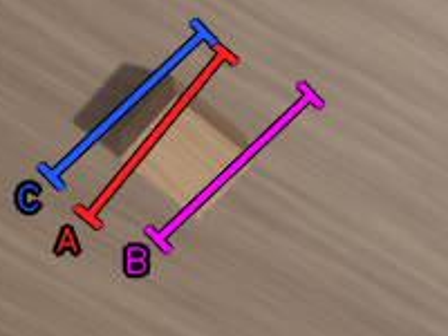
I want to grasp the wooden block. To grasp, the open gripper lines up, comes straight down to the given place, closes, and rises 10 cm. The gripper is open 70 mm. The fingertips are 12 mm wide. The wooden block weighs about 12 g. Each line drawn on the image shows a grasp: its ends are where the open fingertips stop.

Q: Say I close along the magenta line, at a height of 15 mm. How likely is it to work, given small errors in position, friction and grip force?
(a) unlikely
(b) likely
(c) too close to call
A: b
